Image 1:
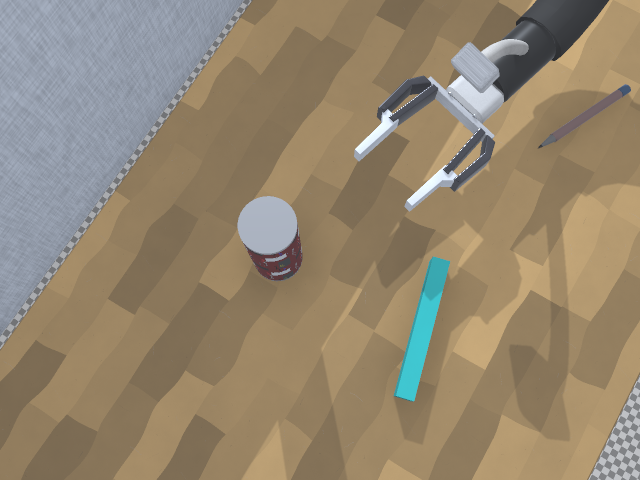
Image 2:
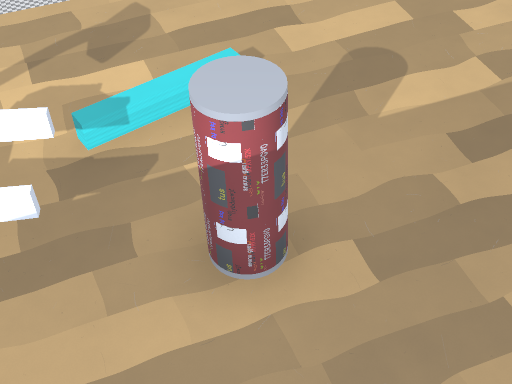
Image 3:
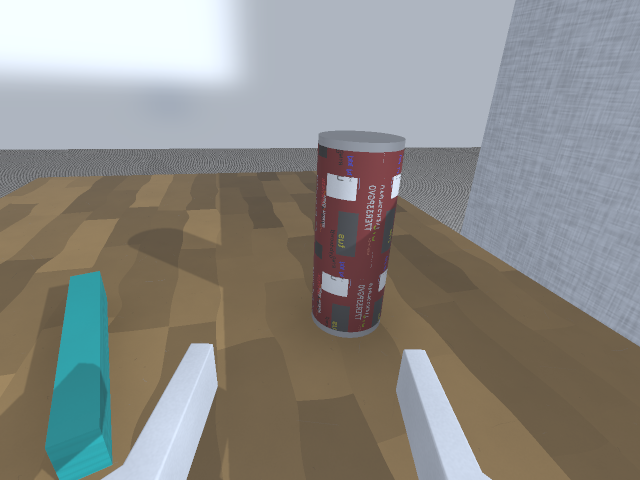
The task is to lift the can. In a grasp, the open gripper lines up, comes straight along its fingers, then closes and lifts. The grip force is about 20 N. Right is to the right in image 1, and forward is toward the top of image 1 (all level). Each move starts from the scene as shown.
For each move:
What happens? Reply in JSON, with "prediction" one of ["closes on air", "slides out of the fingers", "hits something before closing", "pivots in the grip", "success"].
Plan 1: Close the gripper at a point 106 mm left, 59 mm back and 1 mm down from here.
{"prediction": "success"}
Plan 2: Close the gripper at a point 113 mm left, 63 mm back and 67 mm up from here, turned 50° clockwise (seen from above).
{"prediction": "success"}
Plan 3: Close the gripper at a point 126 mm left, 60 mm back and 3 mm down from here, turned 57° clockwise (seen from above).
{"prediction": "success"}
